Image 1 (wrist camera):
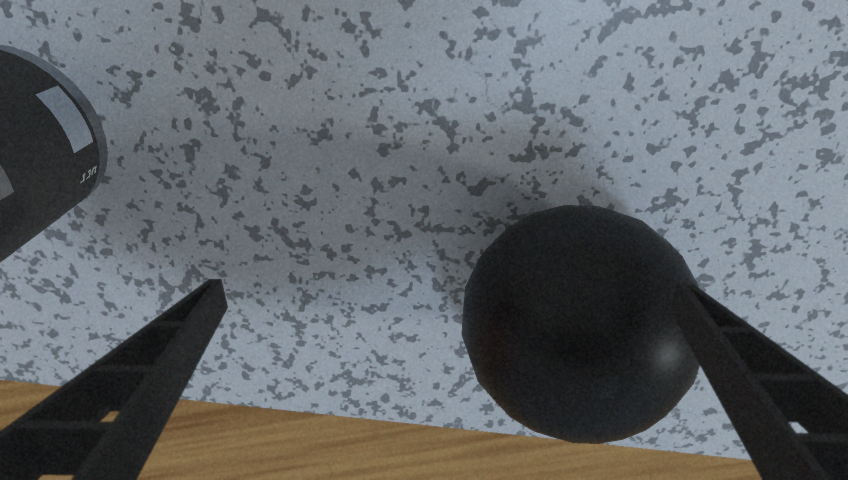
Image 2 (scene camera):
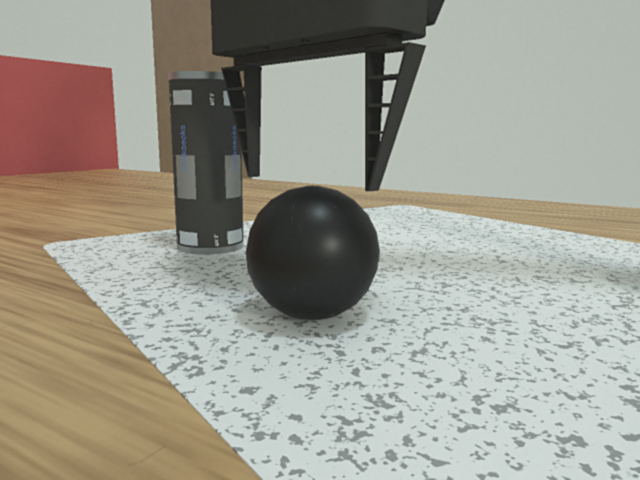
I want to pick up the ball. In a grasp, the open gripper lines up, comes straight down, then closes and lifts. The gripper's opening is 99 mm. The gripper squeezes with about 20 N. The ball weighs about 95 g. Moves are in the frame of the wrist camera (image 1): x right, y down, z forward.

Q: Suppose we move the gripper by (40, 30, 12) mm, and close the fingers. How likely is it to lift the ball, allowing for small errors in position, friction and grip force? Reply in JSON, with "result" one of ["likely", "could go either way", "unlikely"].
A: {"result": "unlikely"}
